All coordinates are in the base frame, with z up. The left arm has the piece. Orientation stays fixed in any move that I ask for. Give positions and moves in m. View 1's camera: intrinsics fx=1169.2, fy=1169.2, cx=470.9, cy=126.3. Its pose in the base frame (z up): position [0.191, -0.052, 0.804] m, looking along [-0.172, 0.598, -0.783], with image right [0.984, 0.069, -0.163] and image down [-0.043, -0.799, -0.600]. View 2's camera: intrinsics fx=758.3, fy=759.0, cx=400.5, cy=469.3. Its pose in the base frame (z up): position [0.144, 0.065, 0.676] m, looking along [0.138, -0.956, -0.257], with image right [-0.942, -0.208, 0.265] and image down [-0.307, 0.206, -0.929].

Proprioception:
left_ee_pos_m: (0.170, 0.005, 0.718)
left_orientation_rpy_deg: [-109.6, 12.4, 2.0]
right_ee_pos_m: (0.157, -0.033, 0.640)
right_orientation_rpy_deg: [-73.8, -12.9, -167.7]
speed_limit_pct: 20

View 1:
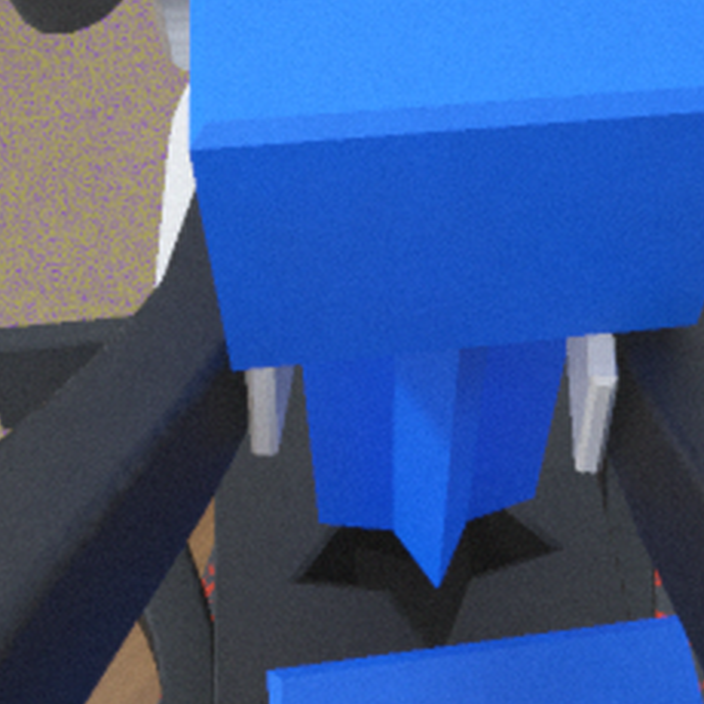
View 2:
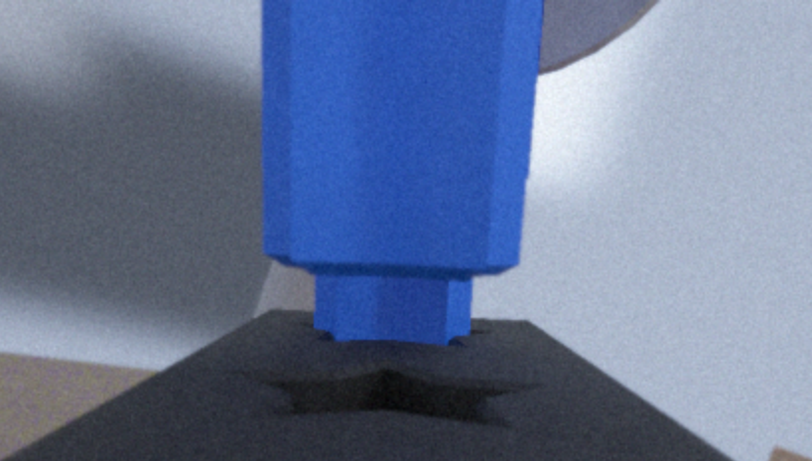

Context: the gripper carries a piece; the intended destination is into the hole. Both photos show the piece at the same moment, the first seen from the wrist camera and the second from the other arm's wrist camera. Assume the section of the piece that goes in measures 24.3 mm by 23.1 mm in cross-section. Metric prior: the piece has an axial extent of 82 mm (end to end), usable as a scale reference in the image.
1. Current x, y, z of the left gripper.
(0.170, 0.005, 0.718)

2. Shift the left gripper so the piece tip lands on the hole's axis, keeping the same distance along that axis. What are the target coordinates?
(0.170, 0.005, 0.718)

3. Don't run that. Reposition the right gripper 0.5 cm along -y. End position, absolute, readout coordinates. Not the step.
(0.157, -0.038, 0.640)
